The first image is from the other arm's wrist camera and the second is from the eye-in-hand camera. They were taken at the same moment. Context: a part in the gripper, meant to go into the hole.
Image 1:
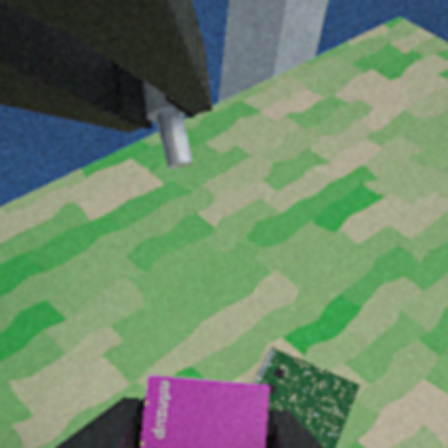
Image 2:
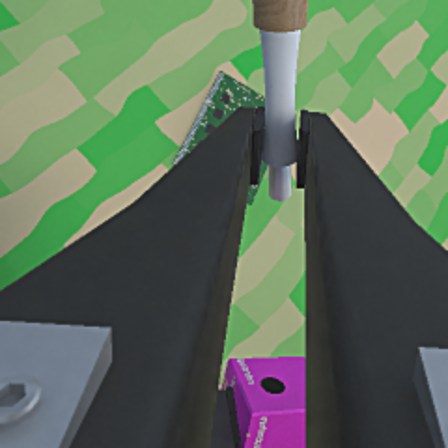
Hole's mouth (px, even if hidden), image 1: [194, 383]
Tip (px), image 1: [180, 165]
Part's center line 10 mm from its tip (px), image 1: [170, 123]
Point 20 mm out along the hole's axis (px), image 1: [202, 295]
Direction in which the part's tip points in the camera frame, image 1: [0.22, 0.97, 0.14]
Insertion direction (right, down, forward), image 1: [-0.08, 0.99, -0.12]
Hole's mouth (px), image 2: [272, 385]
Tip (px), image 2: [279, 194]
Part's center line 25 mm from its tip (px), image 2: [279, 113]
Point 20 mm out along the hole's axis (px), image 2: [288, 317]
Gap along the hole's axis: 5.3 cm
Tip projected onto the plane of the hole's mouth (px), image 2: [239, 374]
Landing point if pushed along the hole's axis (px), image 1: [159, 383]
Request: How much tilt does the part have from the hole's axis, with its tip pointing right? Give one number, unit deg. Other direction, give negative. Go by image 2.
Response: 10
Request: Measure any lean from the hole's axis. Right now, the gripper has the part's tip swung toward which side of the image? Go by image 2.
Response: Right
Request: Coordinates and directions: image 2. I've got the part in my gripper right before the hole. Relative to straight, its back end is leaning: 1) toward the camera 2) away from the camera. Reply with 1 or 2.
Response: 1
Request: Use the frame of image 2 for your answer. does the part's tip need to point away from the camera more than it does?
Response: no
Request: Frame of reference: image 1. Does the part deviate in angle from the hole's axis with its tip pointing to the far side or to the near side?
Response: Far side
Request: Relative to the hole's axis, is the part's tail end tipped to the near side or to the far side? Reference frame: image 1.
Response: Near side
